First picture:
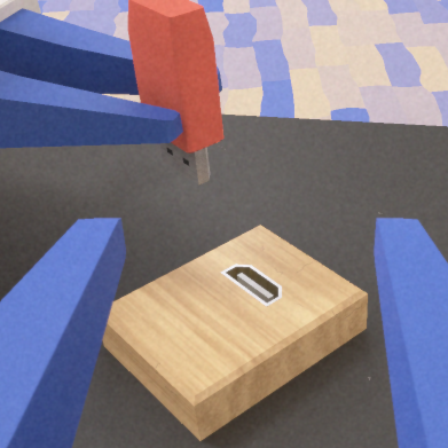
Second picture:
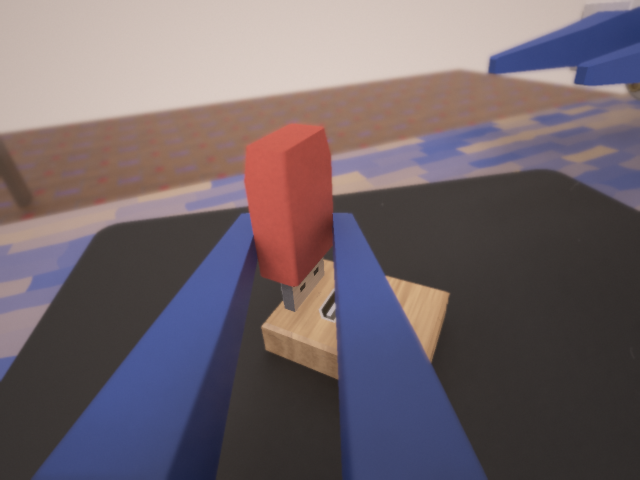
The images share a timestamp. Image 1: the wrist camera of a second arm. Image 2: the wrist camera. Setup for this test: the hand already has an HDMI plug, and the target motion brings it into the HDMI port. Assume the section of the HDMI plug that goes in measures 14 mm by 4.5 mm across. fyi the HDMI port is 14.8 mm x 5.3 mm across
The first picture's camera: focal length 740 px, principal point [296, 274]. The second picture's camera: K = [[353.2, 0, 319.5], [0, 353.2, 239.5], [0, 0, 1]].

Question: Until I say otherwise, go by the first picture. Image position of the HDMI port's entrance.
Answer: [254, 282]
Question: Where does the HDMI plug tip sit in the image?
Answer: [188, 170]
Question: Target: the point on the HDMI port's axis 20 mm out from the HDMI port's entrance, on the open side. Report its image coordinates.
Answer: [248, 207]
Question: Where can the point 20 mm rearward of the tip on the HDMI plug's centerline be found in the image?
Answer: [176, 84]
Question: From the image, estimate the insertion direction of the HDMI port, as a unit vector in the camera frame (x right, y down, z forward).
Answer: [0.03, 0.78, 0.63]
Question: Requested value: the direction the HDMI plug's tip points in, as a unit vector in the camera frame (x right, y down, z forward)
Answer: [0.03, 0.78, 0.63]
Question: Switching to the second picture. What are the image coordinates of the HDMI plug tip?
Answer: [302, 290]
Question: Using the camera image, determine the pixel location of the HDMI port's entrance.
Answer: [336, 301]
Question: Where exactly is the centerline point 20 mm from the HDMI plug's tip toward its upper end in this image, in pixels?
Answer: [295, 216]
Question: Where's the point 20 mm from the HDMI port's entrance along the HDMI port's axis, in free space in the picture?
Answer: [334, 248]
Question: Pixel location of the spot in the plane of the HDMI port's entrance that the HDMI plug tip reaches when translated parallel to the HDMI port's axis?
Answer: [308, 349]
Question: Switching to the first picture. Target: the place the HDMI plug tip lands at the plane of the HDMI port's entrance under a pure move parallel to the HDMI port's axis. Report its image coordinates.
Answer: [199, 246]
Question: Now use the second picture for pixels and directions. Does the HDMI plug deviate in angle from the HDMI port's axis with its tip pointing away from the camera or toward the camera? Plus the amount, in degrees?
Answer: 0°
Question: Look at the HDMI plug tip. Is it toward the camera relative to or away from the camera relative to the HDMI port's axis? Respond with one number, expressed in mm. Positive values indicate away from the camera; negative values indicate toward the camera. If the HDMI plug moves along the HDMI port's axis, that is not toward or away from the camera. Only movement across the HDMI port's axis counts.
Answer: -17.6
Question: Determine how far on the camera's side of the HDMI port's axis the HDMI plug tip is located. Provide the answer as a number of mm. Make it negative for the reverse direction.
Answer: +17.6
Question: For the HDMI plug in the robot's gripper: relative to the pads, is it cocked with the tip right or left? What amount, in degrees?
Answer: Right, 3°
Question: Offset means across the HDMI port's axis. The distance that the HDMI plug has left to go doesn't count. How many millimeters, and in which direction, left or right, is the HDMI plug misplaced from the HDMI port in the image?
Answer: 8.8 mm, left
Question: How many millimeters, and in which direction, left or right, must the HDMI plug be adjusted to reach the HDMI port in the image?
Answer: 8.8 mm, right
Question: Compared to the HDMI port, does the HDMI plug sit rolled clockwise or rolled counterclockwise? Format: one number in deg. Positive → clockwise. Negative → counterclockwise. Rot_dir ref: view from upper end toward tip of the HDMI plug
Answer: +1
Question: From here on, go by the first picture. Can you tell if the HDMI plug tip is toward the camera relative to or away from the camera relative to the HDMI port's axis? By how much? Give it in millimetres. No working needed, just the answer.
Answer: Away, 15.9 mm
